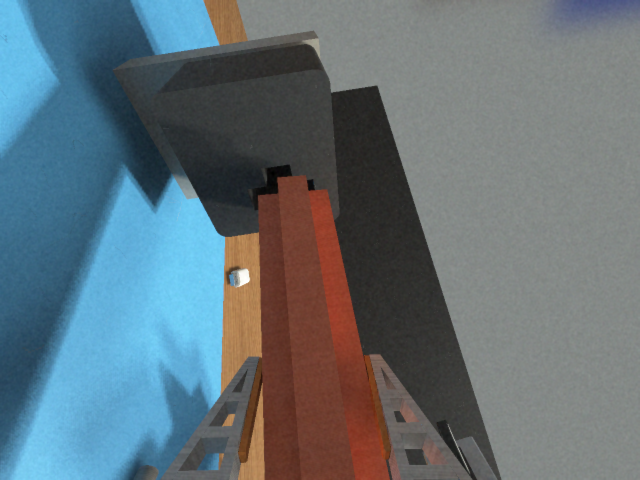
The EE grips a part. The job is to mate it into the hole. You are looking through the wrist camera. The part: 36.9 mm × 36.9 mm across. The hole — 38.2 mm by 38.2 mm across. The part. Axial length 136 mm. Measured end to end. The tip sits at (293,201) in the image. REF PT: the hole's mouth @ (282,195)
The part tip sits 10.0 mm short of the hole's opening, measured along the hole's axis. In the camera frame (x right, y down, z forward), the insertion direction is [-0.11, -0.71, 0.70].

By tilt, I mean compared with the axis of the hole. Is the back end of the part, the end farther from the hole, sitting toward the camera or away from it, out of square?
Away from it
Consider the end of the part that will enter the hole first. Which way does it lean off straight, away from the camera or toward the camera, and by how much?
Toward the camera, 11°
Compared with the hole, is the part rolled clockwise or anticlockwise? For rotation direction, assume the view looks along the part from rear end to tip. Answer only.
clockwise
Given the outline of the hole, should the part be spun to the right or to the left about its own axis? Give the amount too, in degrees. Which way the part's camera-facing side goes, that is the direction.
6° left
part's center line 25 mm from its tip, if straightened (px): (296,232)
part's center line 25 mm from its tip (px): (298,238)
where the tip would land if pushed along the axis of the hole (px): (293,190)
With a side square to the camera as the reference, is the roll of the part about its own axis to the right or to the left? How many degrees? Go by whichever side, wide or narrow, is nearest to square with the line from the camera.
1° right
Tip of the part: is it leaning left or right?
Left.
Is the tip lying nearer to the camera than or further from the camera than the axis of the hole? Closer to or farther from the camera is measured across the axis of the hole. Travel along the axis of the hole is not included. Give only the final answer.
nearer
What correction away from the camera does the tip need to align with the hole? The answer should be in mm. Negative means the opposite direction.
2.9
